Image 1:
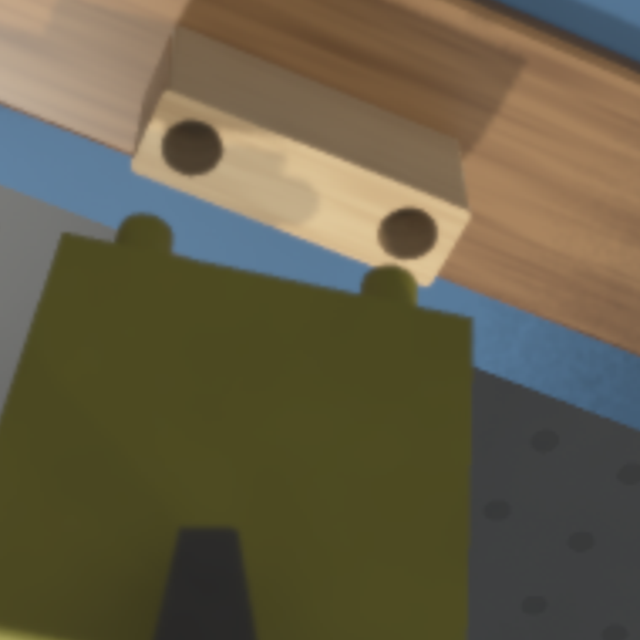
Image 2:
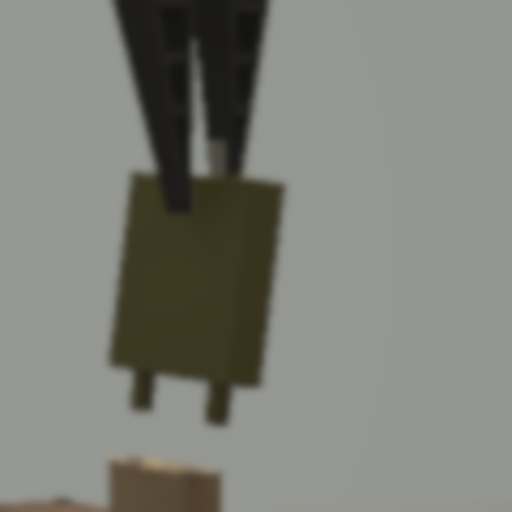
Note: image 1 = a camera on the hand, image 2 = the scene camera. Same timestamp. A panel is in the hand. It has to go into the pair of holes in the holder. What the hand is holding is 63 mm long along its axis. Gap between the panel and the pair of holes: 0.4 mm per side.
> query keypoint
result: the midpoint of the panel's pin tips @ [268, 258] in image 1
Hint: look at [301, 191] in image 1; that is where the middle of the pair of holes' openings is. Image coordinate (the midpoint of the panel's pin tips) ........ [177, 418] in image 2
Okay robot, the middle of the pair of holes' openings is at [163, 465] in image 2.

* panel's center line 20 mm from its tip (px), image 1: [247, 378]
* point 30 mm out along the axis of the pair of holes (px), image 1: [300, 338]
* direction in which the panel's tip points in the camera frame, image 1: [0.13, -0.65, 0.75]
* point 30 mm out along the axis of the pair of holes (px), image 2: [162, 349]
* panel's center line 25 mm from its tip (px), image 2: [189, 322]
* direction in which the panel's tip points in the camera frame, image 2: [-0.12, 0.99, 0.00]
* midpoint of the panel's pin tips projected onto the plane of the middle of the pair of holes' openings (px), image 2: [177, 466]
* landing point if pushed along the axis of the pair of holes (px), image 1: [270, 202]

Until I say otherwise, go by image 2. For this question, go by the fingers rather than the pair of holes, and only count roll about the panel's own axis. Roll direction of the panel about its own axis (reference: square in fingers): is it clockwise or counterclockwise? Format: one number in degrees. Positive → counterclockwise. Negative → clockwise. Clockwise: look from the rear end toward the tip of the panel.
-9

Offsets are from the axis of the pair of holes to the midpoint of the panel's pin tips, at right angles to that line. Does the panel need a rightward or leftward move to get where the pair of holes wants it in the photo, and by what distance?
Leftward, 4 mm

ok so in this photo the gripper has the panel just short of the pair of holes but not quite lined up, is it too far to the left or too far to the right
too far to the right

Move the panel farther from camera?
Yes

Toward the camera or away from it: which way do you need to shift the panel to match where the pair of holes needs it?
Away

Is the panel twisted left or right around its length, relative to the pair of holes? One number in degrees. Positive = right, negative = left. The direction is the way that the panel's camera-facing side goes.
13

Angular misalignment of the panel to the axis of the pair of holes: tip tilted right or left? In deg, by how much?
7° left

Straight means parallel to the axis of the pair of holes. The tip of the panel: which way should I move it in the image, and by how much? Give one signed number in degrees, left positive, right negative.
-7°

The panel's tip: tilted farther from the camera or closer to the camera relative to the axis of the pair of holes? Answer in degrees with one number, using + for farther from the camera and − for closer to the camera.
-2

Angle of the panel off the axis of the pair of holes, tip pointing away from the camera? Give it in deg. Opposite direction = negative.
-2

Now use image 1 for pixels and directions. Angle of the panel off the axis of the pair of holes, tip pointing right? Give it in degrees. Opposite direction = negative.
5

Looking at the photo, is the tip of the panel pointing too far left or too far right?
It's pointing too far right.

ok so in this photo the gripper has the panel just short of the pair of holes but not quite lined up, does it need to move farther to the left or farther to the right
farther to the right

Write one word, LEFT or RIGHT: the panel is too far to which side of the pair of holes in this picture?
LEFT
